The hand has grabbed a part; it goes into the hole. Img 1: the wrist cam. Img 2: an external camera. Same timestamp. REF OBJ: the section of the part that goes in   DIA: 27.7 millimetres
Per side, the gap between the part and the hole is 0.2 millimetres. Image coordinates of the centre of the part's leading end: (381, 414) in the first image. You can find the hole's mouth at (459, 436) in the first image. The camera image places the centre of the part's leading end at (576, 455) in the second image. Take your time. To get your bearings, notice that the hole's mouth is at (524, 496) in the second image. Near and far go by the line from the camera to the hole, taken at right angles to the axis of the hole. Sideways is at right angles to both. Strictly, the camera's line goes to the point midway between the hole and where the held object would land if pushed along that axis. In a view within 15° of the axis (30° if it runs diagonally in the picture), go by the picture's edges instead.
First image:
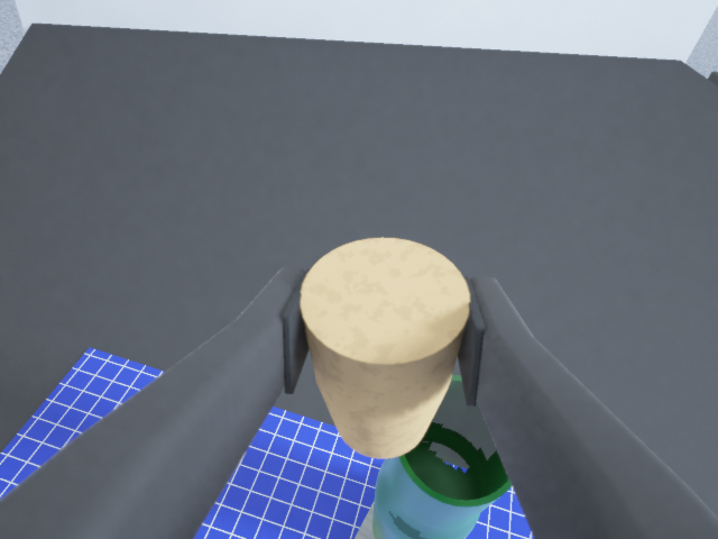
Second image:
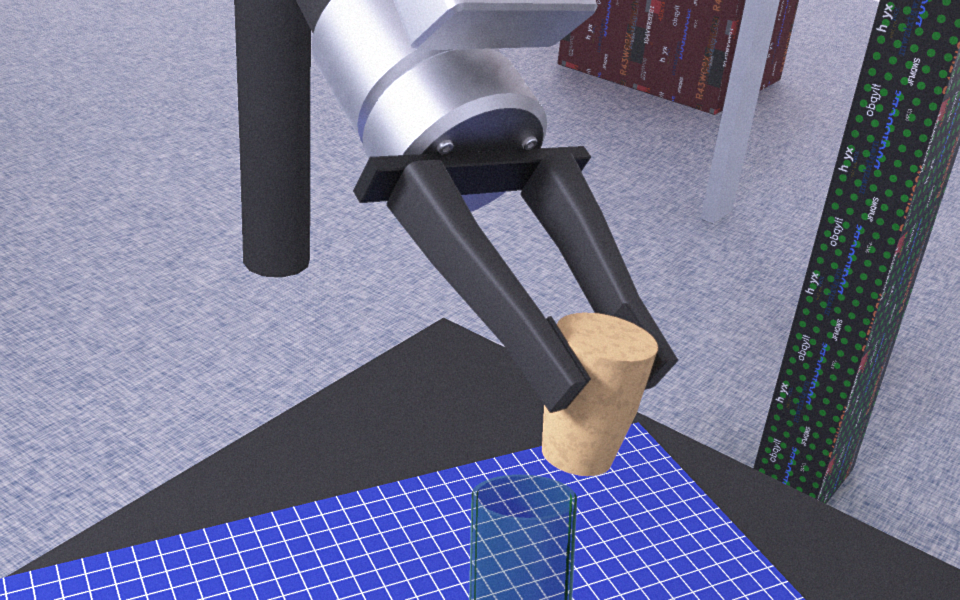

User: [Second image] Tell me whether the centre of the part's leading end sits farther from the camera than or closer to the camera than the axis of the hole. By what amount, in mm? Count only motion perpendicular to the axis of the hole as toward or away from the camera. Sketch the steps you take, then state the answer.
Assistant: The second image: leading end at (576, 455), hole at (524, 496)
The first image: leading end at (381, 414), hole at (459, 436)
Let g be the gap along the axis, d the offset away from the second image's camera, and s the offset to the right in the second image
s ≈ 14.9 mm
In the second image it looks 12.6 mm out along the axis: 0.91 g + 0.42 d - 0.01 s = 12.6
In the first image it looks -5.3 mm out along the axis: 0.3 g - 0.93 d + 0.22 s = -5.3
Solving: g = 8.5 mm, d = 12.0 mm
Final answer: 12.0 mm farther
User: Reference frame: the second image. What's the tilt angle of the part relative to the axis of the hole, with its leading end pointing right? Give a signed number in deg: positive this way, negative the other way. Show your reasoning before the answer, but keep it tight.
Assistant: Leading end at (576, 455)
30 mm back along its center line: (598, 368)
If it were straight, that would be at (581, 360)
The difference has a component of 17.6 px right
At about 3.45 px/mm, that's 17.6 / 3.45 = 5.1 mm
Its tail end leans asin(5.1 / 30) = 10° that way, so its leading end points left
Final answer: -10
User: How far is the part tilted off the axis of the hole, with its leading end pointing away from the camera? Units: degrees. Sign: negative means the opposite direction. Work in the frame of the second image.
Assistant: 9
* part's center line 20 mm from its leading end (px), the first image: (382, 363)
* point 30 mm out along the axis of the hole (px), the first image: (483, 395)
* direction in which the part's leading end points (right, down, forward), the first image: [0.02, 0.71, 0.71]
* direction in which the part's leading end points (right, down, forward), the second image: [-0.18, 0.90, 0.40]
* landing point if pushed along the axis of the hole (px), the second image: (575, 481)
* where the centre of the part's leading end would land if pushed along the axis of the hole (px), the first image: (380, 424)
